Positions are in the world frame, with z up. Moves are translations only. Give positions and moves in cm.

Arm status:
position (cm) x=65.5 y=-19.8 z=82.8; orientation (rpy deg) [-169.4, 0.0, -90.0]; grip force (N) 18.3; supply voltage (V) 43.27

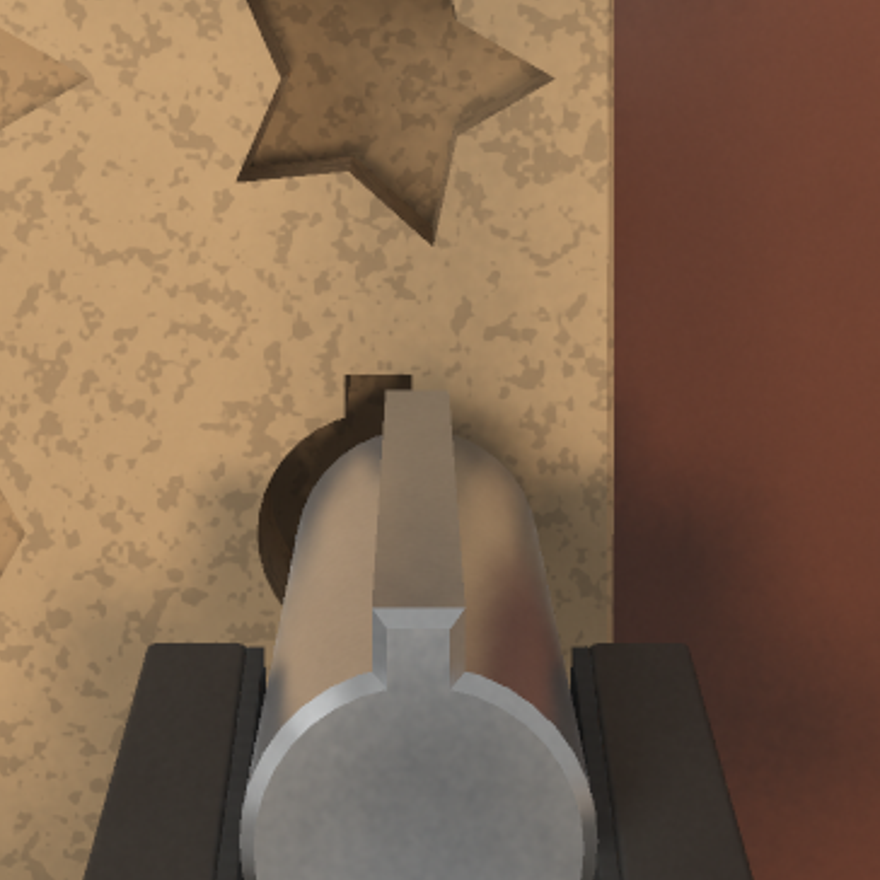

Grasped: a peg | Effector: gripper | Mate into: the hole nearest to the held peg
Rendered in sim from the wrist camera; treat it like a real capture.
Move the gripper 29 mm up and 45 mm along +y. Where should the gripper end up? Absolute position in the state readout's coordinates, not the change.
x=65.5 y=-15.3 z=85.7
